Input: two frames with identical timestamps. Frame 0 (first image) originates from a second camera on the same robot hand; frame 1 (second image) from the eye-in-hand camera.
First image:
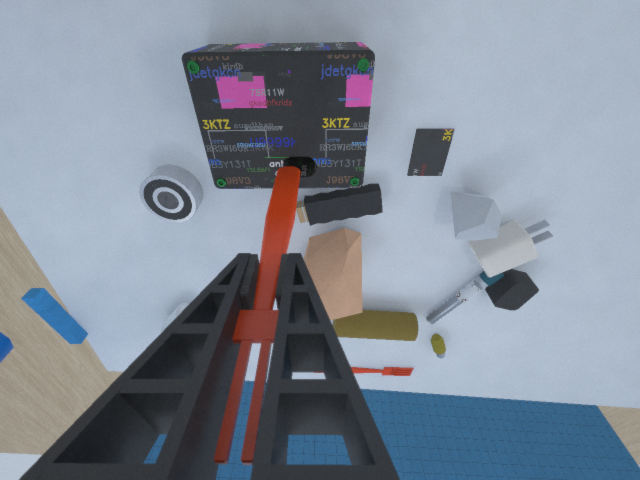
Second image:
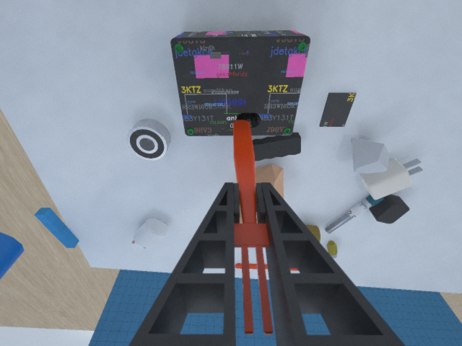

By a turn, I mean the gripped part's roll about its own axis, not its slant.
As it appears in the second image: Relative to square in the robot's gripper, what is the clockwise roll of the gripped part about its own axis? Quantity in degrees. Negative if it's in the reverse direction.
0

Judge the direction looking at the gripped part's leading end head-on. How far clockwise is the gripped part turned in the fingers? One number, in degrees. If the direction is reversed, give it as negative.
0

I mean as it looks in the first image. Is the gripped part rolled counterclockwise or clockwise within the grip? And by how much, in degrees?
0°
